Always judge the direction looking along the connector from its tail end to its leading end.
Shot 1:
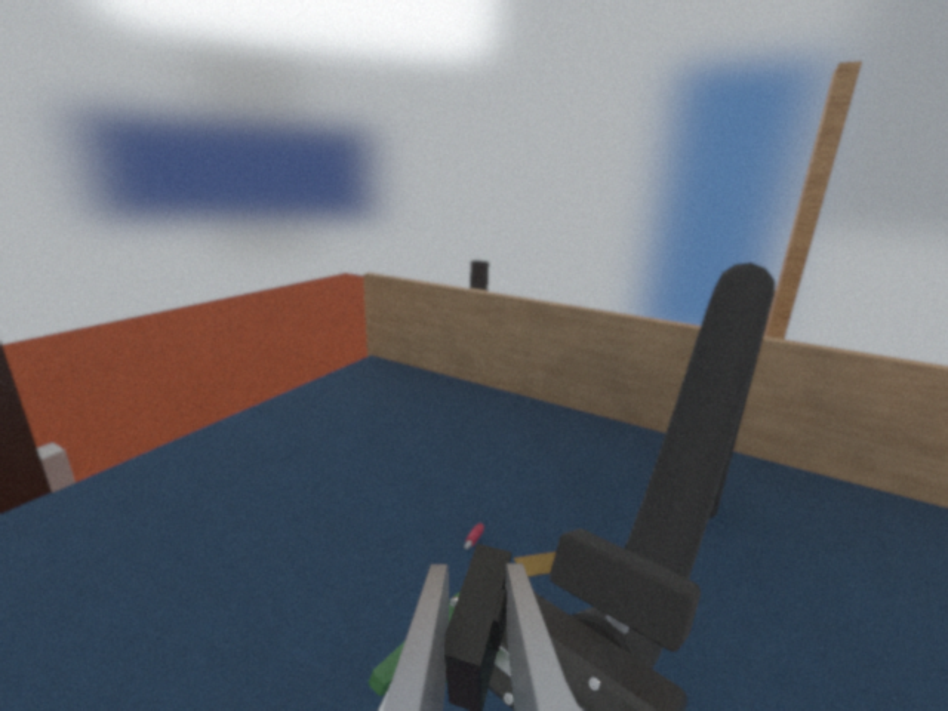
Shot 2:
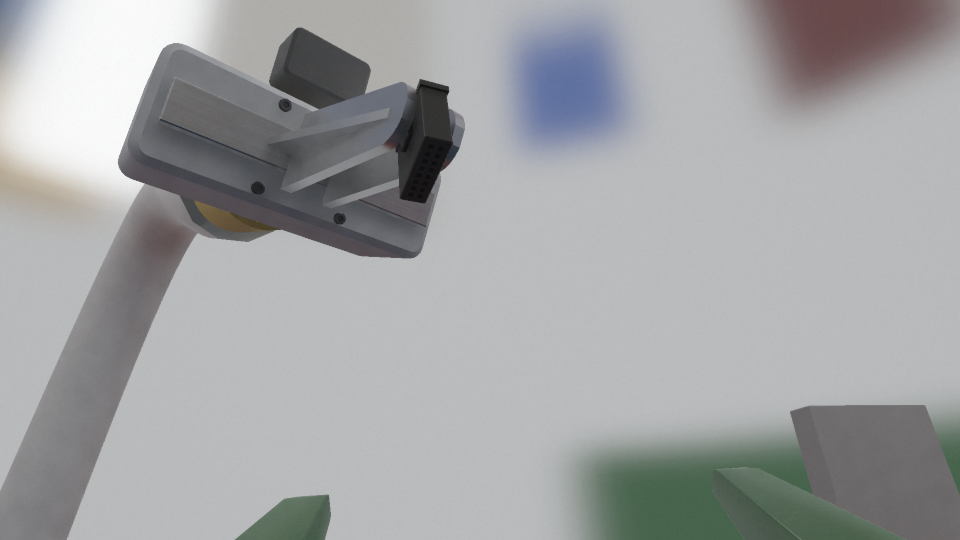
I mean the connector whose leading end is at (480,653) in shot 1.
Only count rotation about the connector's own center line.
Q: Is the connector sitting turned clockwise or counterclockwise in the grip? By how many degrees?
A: clockwise, 18 deg
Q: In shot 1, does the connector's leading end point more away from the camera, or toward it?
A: away
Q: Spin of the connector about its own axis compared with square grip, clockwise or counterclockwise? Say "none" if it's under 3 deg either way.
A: clockwise
